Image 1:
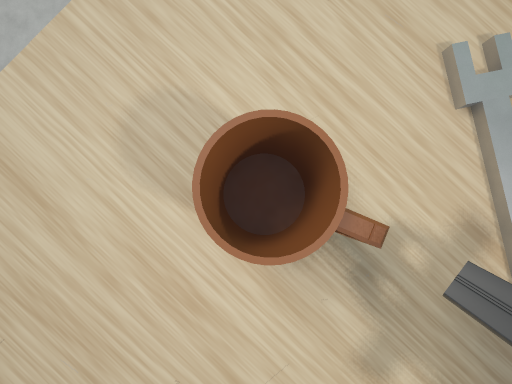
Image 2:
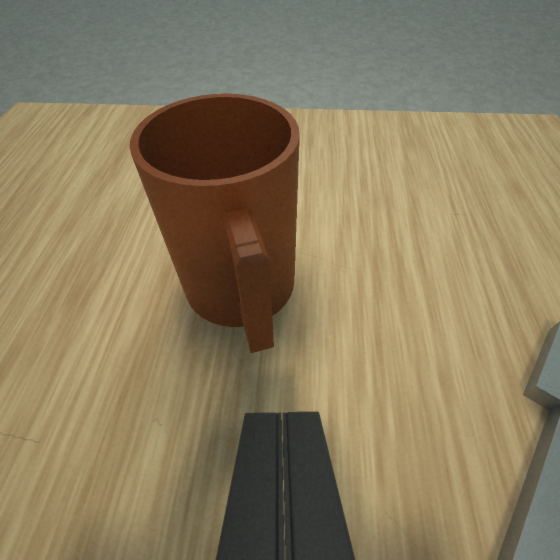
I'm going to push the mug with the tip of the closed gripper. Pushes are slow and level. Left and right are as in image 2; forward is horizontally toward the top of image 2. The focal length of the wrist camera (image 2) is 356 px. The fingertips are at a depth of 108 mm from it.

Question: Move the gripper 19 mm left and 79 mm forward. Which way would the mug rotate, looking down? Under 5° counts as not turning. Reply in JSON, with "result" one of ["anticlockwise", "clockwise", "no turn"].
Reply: {"result": "no turn"}

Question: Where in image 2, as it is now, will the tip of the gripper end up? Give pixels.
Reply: [238, 240]

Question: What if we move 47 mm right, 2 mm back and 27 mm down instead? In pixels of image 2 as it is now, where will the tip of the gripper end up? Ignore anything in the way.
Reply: [414, 456]

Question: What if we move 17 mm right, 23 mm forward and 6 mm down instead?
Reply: [331, 367]
